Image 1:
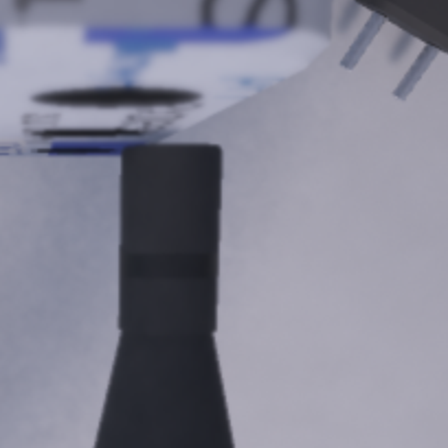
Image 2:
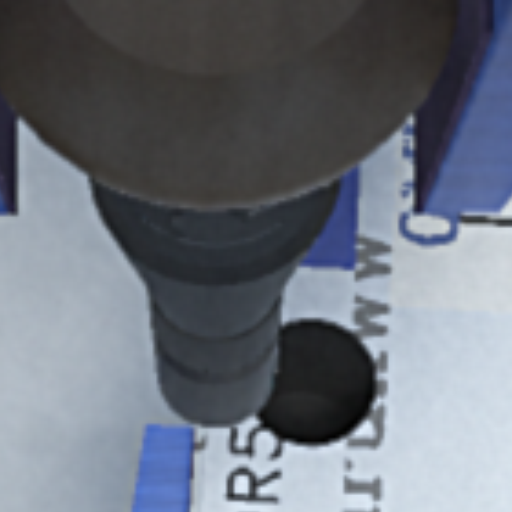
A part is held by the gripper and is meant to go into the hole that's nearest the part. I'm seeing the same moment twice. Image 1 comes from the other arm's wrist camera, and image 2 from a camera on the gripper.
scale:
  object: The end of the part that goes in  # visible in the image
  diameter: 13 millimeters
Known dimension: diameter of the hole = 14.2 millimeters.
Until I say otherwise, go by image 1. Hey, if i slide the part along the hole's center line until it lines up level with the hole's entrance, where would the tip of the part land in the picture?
(171, 132)
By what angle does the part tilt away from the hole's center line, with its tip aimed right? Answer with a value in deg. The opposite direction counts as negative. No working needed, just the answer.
-0.2
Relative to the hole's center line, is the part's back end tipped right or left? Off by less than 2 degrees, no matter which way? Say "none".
none
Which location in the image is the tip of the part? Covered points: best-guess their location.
(171, 147)
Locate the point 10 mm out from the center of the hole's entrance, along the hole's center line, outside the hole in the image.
(87, 211)
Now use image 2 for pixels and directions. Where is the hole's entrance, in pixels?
(311, 382)
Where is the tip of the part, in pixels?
(215, 373)
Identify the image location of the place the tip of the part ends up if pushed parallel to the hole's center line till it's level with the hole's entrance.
(215, 380)
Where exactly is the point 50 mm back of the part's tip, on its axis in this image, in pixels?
(215, 109)
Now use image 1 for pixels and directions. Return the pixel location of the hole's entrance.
(88, 133)
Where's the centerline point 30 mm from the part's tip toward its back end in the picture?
(165, 376)
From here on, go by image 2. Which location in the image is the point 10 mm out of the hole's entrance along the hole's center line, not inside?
(318, 344)
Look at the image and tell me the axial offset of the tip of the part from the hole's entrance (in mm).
2 mm
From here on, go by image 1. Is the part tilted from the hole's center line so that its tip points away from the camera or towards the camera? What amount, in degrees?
Away, 0.7 degrees
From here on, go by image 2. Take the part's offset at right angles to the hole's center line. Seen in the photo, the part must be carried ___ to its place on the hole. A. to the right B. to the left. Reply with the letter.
A
